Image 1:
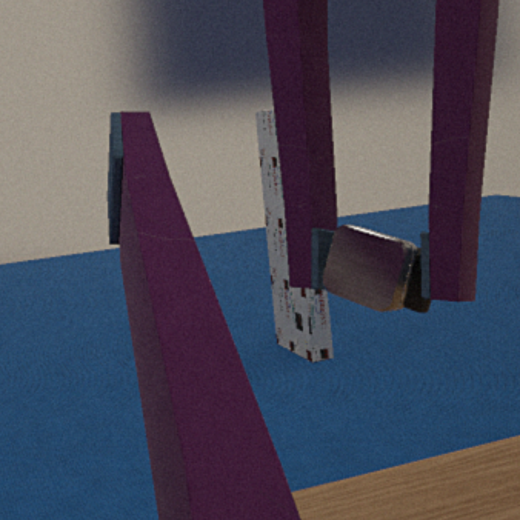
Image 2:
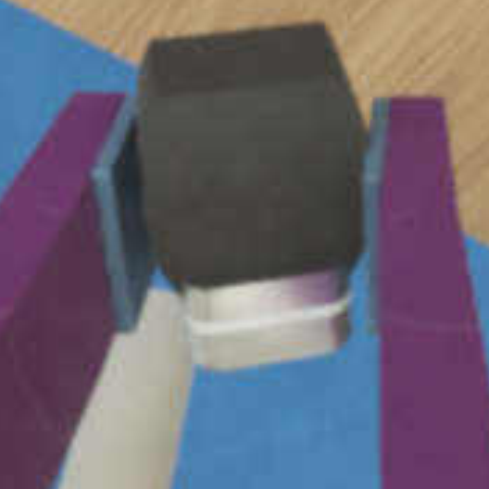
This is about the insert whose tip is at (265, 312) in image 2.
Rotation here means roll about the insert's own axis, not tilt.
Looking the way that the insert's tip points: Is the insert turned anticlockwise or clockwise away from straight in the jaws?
anticlockwise

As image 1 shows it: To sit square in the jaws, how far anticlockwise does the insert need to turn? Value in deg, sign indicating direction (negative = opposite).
+15

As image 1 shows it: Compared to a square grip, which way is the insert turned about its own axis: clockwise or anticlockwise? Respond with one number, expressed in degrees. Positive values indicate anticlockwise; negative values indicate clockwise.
-15

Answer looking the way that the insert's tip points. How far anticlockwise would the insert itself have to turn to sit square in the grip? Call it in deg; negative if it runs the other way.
-15
